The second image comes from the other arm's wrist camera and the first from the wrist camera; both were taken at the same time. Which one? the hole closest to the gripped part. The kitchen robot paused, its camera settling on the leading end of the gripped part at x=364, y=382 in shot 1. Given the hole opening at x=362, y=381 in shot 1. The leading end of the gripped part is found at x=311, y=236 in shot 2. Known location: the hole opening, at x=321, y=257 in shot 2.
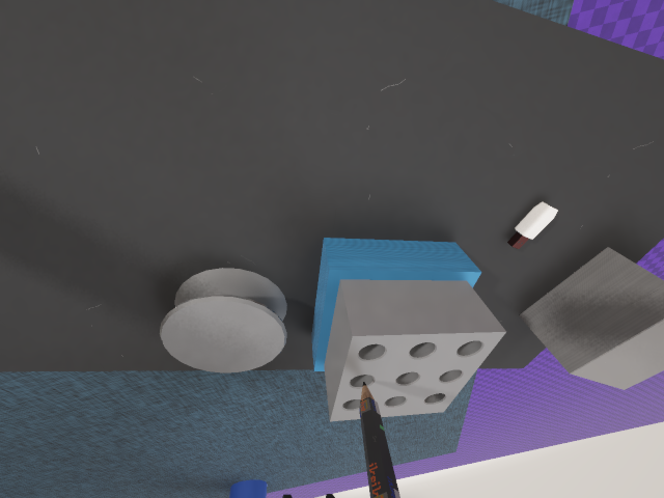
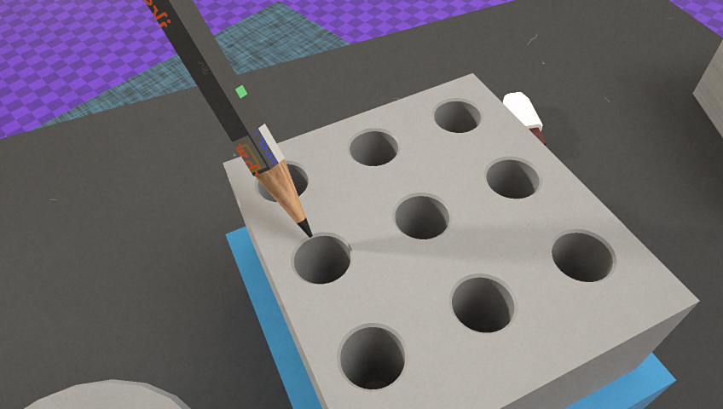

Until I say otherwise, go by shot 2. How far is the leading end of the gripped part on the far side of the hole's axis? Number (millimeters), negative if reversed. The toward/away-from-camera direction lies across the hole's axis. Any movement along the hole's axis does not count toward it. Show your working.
Shot 2: leading end at x=311, y=236, hole at x=321, y=257
Shot 1: leading end at x=364, y=382, hole at x=362, y=381
Let g be the gap along the axis, d the offset away from shot 2's camera, and s the offset to the right in shot 2
s ≈ -1.8 mm
In shot 2 it looks 6.3 mm out along the axis: 0.55 g + 0.83 d + 0.01 s = 6.3
In shot 1 it looks 0.5 mm out along the axis: 0.9 g - 0.38 d + 0.22 s = 0.5
Solving: g = 3.3 mm, d = 5.4 mm
Answer: 5.4
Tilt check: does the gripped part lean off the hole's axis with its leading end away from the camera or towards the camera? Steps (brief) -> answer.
If it were straight, the gripped part would be seen about 36° from end-on
It's seen about 67° from end-on
Its rear end leans 67 - 36 = 31° away from the camera, so its leading end points towards the camera
Answer: towards
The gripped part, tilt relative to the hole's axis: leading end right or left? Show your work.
Leading end at x=311, y=236
50 mm back along its center line: x=211, y=71
If it were straight, that would be at x=280, y=94
The difference has a component of 69.7 px left
At about 4.6 px/mm, that's 69.7 / 4.6 = 15.2 mm
Its rear end leans asin(15.2 / 50) = 18° that way, so its leading end points right
Answer: right
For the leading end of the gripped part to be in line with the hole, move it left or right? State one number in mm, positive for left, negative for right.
-1.8
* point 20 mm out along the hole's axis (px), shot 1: x=369, y=415
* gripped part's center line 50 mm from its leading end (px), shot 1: x=375, y=445
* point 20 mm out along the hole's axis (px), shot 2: x=313, y=213
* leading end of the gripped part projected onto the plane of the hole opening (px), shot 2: x=312, y=243
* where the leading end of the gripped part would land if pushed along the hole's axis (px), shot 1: x=362, y=377
